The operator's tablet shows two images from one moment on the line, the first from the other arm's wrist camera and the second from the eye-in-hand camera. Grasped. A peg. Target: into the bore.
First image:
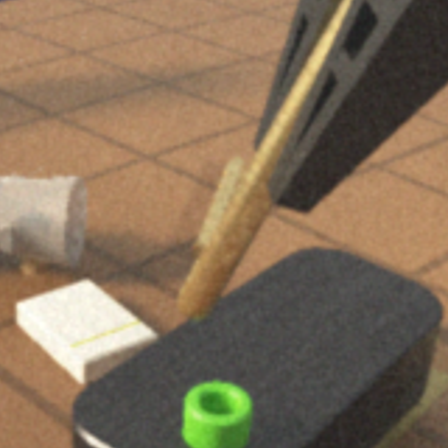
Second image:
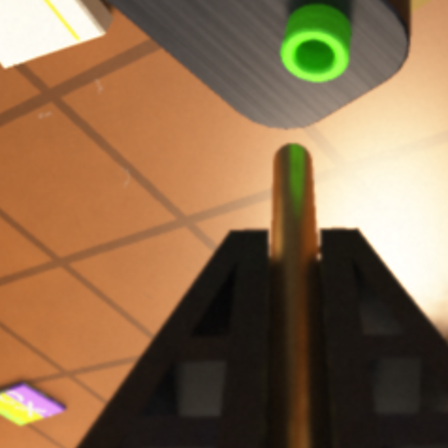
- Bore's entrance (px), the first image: (219, 401)
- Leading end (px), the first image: (188, 315)
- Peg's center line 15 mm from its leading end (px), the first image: (236, 230)
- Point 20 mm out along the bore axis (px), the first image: (232, 281)
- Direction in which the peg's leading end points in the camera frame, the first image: [-0.49, 0.70, 0.53]
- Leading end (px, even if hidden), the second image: (292, 153)
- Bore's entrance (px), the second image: (314, 56)
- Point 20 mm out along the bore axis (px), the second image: (296, 160)
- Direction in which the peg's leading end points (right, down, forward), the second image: [0.02, -0.33, 0.94]
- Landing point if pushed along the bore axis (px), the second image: (305, 83)
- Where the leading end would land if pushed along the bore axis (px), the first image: (182, 397)
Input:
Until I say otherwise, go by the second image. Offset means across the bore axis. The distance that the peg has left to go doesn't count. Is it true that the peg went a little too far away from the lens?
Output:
Yes
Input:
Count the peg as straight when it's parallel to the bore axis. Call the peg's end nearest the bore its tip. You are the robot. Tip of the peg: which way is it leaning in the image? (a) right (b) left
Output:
b
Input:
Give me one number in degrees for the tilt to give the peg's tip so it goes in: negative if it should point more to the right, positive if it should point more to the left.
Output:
-5°
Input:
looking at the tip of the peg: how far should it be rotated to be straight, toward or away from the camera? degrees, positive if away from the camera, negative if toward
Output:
-19°
